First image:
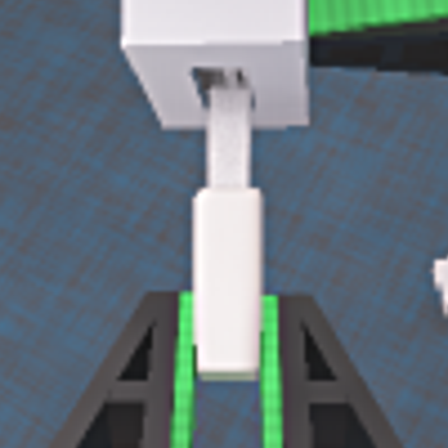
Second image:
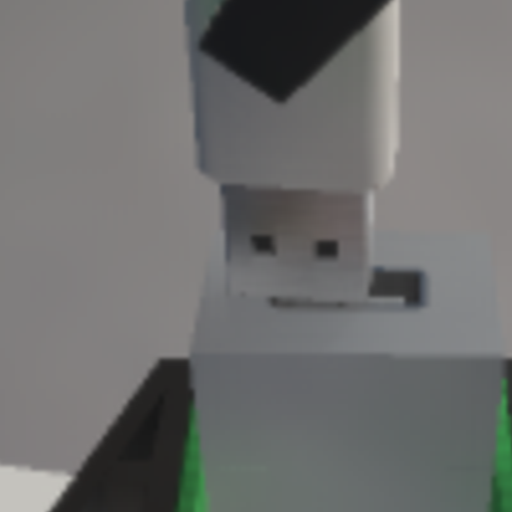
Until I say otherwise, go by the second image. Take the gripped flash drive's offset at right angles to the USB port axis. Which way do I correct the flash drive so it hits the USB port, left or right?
right

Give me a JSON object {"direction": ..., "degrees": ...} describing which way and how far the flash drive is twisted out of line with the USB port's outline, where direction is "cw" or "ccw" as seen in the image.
{"direction": "cw", "degrees": 5.6}

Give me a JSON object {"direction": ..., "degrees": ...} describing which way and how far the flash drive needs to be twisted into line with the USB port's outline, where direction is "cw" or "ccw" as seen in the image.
{"direction": "ccw", "degrees": 5.6}
